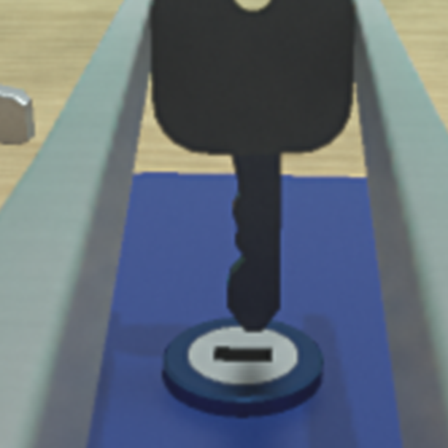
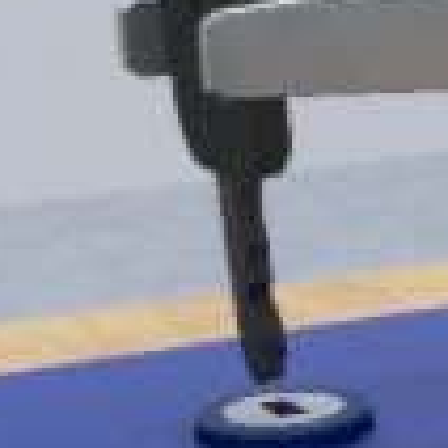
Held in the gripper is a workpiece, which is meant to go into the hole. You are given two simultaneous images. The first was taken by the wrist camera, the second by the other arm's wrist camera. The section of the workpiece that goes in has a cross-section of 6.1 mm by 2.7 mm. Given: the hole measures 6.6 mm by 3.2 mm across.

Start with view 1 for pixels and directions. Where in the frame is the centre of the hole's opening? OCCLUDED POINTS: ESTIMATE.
[243, 354]

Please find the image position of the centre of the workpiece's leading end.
[253, 327]

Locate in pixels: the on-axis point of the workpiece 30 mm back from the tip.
[252, 69]

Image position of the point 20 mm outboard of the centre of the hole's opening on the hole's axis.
[246, 190]

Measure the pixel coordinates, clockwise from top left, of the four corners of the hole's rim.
[214, 346], [273, 348], [272, 362], [212, 361]

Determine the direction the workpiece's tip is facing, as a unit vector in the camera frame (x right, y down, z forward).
[0.00, 0.98, 0.20]

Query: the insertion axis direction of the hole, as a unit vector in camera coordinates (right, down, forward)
[-0.03, 0.96, 0.27]

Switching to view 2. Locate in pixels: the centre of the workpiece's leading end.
[267, 379]

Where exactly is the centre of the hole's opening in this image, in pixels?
[283, 408]

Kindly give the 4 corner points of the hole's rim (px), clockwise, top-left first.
[256, 403], [286, 398], [310, 413], [279, 418]

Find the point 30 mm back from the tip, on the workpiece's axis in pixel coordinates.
[225, 79]

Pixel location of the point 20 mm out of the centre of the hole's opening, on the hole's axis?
[268, 208]

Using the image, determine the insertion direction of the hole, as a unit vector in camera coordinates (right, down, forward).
[0.07, 0.96, 0.25]

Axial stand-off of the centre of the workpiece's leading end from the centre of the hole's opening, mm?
2.8 mm

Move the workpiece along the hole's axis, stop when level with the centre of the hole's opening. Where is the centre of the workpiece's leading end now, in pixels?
[270, 407]

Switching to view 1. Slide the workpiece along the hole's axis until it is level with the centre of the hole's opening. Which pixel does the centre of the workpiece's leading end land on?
[253, 350]

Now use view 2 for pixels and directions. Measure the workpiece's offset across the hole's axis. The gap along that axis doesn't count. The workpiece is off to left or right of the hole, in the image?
Left

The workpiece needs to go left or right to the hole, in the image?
Right

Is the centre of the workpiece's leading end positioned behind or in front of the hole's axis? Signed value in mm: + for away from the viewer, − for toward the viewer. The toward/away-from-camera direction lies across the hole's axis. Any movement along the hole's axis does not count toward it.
0.7

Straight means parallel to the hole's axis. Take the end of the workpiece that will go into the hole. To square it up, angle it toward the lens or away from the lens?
Toward the lens

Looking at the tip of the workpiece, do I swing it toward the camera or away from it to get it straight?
Toward

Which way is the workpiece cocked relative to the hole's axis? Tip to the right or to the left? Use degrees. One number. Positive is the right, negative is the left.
4

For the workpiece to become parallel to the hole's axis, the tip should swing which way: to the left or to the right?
left
